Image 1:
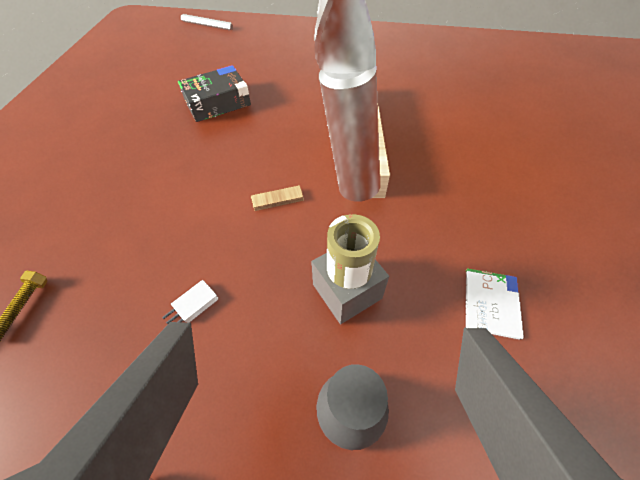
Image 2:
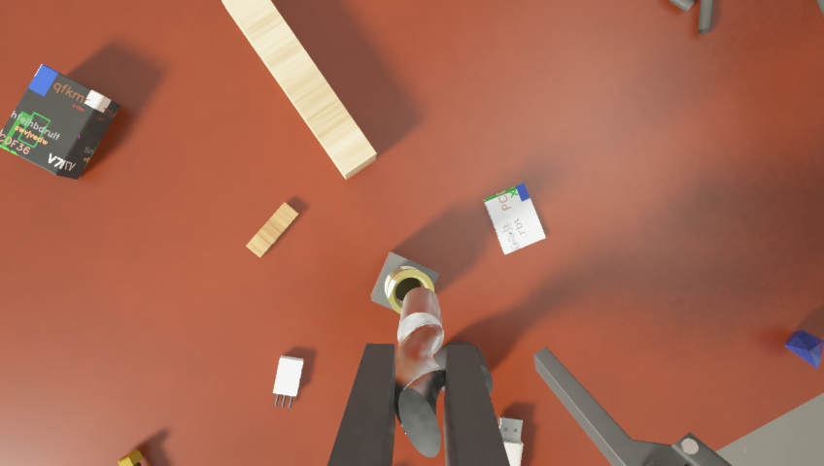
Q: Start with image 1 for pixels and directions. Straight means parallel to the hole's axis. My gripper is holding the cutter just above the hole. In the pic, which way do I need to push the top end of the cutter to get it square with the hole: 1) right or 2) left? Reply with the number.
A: 1
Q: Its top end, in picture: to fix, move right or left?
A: right
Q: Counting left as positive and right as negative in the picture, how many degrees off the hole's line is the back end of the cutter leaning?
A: 9°
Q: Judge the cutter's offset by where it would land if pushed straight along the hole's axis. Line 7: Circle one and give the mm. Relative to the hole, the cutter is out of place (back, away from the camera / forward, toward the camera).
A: Forward, toward the camera, 1 mm
